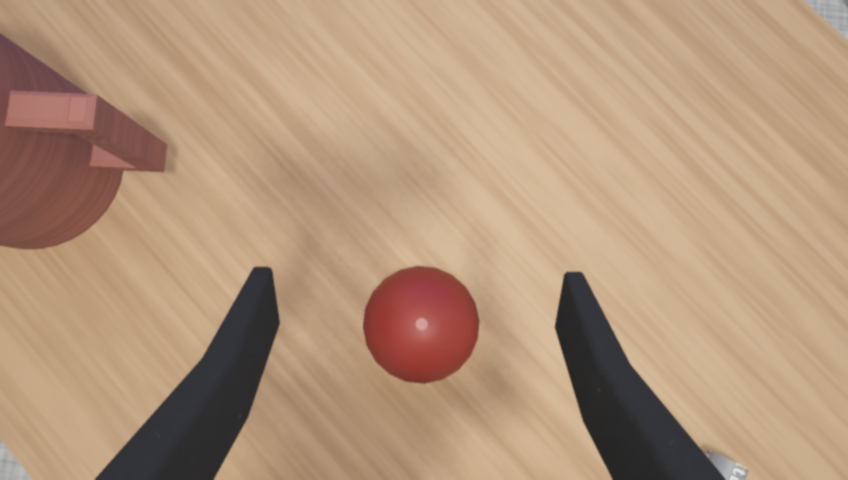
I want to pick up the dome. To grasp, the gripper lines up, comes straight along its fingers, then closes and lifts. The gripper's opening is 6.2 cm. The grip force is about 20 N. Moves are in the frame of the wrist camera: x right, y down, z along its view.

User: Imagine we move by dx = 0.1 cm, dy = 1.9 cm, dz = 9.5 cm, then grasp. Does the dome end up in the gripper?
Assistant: No
